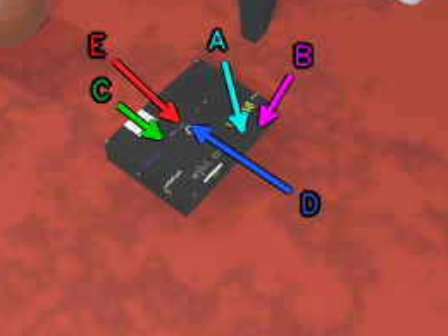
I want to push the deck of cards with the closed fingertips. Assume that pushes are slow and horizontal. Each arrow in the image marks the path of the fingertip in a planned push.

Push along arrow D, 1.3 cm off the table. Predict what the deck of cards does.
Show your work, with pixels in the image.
The push goes from (289, 190) to (194, 127).
In the image, it goes mostly left.
The center of mass is at (193, 132).
The push's line passes through the center of mass.
Pushing left, through the center of mass, slides it with almost no turn.
Answer: It slides along with almost no turn.
